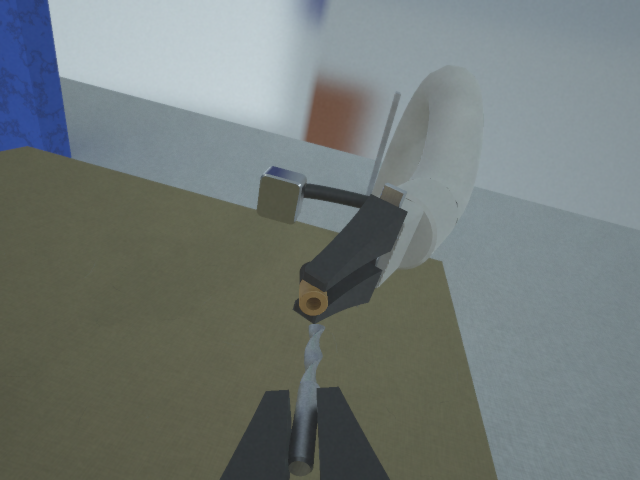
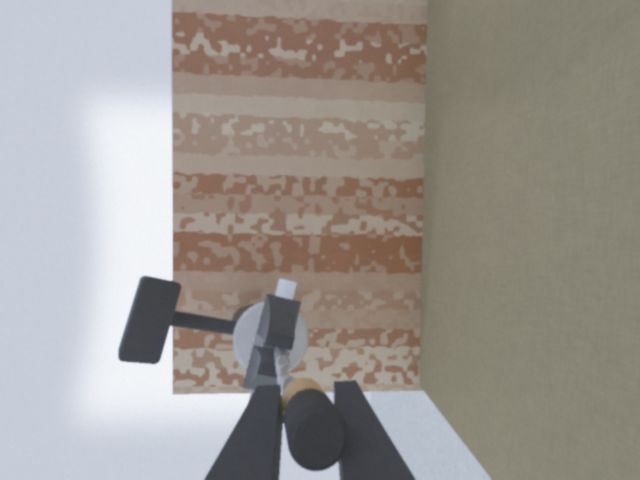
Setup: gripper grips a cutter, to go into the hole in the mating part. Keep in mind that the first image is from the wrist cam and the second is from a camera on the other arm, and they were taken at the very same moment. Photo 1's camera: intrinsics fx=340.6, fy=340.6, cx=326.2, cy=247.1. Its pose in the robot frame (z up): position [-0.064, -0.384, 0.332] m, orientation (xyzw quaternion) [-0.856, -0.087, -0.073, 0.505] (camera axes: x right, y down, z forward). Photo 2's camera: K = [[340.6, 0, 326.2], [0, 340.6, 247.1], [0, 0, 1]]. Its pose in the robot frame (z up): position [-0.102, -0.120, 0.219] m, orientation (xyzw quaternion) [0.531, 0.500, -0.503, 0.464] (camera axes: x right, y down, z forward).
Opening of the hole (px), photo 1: (313, 303)
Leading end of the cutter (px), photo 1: (317, 327)
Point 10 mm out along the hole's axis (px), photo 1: (314, 314)
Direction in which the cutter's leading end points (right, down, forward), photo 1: [0.05, -0.38, 0.93]
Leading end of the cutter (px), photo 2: (287, 386)
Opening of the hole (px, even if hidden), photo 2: (302, 400)
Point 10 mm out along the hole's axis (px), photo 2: (299, 394)
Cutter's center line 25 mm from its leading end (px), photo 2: (283, 369)
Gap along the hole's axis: 25 mm
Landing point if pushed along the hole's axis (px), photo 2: (291, 401)
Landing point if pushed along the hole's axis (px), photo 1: (315, 297)

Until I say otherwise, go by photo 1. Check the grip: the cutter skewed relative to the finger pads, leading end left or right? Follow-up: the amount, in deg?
6° right

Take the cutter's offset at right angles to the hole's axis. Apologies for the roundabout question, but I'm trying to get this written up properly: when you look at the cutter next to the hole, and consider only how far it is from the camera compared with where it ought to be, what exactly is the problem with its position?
It's too close to the camera

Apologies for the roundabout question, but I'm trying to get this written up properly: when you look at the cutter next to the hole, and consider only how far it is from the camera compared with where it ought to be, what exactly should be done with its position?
Move it farther from the camera

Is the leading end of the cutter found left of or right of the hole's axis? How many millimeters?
1 mm right

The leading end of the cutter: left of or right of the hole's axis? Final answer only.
Right

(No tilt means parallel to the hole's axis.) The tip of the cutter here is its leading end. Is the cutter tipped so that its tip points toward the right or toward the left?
Its tip points toward the right.

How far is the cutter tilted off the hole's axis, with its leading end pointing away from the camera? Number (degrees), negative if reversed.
2

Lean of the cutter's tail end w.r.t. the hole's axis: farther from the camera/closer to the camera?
Closer
